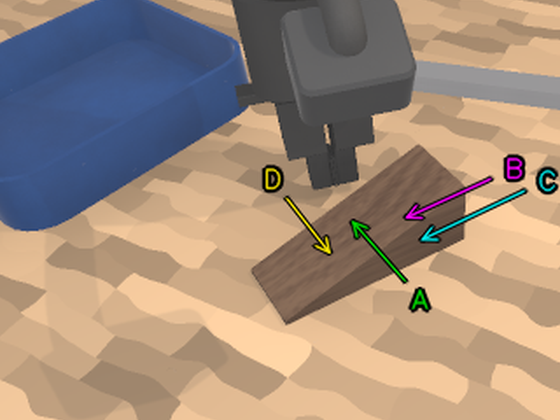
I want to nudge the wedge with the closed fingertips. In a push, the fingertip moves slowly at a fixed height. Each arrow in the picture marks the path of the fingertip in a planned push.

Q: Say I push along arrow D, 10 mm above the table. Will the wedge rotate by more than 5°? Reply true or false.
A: true

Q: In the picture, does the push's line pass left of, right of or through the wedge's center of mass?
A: Left of it

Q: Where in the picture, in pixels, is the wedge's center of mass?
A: [382, 227]

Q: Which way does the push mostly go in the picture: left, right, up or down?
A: down

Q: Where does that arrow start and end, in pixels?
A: From [286, 198] to [329, 252]
